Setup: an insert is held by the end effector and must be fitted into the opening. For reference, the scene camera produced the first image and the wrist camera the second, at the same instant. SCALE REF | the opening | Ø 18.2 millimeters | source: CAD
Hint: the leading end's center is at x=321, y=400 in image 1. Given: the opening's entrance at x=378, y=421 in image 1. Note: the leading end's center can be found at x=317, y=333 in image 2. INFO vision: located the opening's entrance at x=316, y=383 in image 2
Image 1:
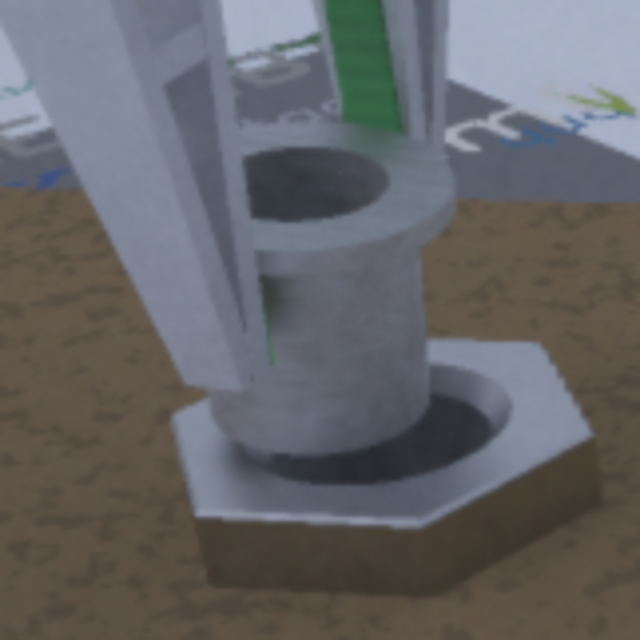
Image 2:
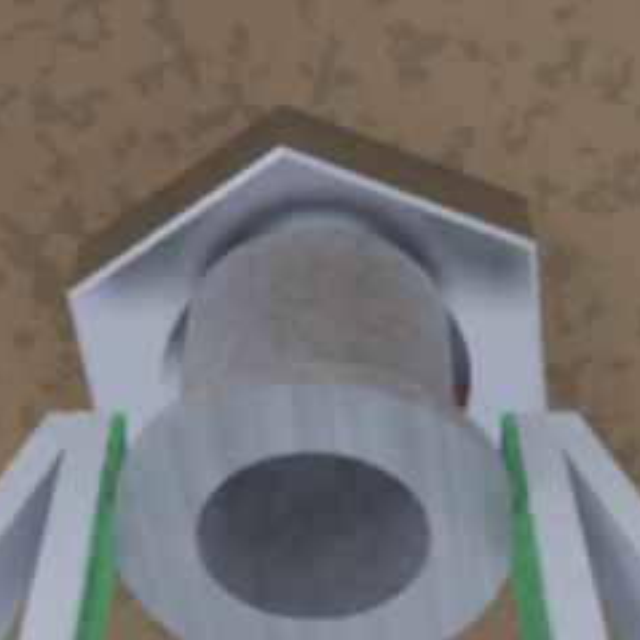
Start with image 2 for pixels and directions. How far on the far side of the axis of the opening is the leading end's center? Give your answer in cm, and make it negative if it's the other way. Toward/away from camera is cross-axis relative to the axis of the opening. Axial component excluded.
-0.51
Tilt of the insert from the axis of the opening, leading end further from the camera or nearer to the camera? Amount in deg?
6° nearer
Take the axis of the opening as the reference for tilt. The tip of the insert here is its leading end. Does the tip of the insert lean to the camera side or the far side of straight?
It leans to the camera side, by 6°.
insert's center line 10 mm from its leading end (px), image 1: x=310, y=292
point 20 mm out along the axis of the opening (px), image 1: x=337, y=196
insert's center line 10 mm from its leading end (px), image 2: x=315, y=431
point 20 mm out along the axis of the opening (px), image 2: x=316, y=570
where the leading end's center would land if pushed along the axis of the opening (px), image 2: x=317, y=322
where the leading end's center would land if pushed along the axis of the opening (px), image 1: x=324, y=415
